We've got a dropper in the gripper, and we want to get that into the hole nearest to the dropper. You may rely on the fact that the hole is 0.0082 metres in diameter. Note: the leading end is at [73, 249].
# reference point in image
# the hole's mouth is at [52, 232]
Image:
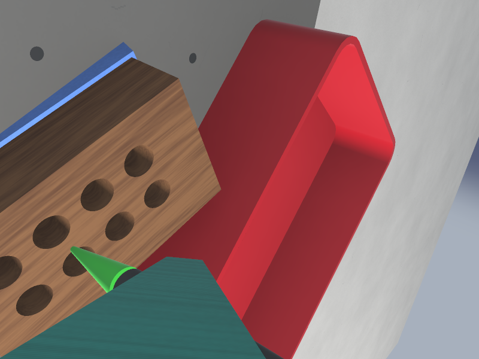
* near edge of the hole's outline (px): [41, 221]
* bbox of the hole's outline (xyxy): [32, 215, 70, 249]
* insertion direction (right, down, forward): [-0.71, -0.42, 0.57]
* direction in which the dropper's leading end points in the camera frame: [-0.75, -0.25, 0.61]
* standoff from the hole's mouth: 8 mm
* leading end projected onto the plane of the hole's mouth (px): [55, 230]
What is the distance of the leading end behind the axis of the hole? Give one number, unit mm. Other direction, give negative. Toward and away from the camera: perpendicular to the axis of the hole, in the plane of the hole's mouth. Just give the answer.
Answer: 0
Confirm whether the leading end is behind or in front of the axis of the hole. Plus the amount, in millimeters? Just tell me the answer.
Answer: 0 mm
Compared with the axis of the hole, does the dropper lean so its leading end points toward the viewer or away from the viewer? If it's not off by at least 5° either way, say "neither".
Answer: away
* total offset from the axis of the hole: 1 mm
